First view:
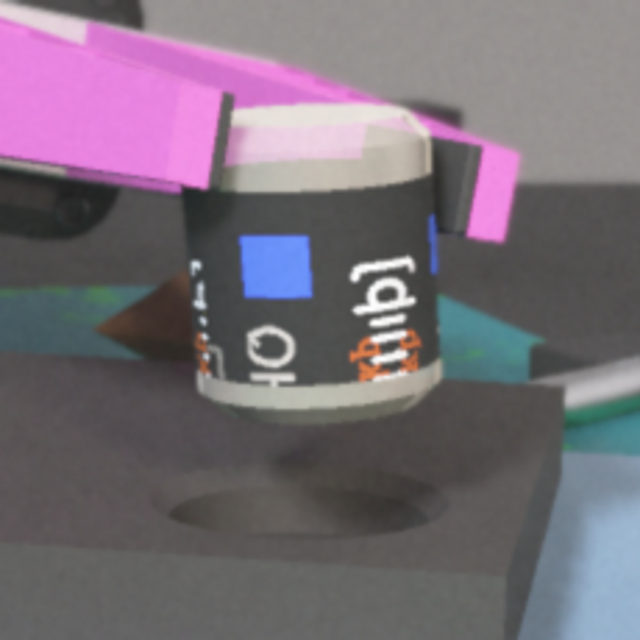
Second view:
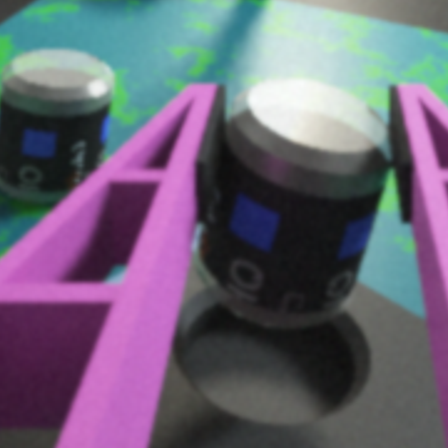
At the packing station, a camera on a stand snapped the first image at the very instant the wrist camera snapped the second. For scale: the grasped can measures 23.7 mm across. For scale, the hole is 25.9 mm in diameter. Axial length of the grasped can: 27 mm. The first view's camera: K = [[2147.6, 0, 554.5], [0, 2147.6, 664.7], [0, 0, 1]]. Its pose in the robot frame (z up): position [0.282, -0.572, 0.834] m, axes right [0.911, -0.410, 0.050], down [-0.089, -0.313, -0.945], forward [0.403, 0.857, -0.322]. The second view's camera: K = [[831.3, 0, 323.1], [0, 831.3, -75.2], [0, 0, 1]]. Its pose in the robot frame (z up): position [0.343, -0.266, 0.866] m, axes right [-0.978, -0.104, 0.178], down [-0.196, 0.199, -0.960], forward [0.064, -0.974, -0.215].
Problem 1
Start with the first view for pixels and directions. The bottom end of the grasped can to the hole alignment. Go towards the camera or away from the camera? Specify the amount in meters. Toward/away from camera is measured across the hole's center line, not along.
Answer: towards, 0.0002 m

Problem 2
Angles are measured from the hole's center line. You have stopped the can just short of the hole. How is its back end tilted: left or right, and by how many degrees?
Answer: Left, 4°

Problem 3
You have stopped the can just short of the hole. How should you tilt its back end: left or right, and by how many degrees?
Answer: Right, 4°
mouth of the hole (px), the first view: (300, 498)
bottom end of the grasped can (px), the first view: (321, 400)
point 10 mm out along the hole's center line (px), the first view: (301, 399)
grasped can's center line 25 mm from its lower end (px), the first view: (304, 140)
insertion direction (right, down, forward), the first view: [-0.05, 0.95, 0.32]
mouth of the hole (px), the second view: (272, 341)
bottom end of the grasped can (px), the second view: (271, 278)
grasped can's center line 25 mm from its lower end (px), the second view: (314, 127)
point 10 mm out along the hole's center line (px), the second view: (283, 283)
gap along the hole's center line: 0.0100 m
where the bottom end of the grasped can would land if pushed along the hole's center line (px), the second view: (260, 336)
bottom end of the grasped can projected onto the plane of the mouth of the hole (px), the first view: (320, 498)
